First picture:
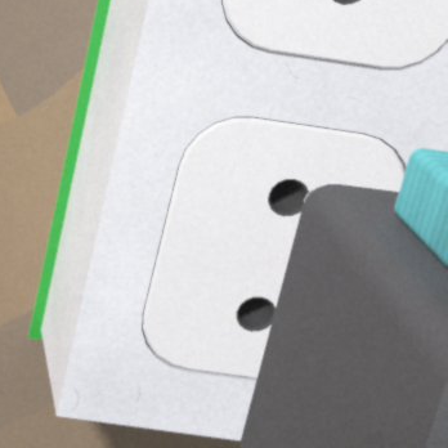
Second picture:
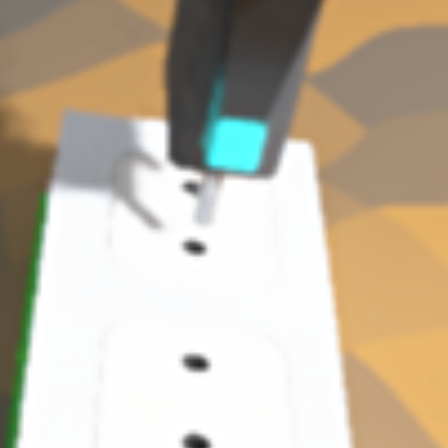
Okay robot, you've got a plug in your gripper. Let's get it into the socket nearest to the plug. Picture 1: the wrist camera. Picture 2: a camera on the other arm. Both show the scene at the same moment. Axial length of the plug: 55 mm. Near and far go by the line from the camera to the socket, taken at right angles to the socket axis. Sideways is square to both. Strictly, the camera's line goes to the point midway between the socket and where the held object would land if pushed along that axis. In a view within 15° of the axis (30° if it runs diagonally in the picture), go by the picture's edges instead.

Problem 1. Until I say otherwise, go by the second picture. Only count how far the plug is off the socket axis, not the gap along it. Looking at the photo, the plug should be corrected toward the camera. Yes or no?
No
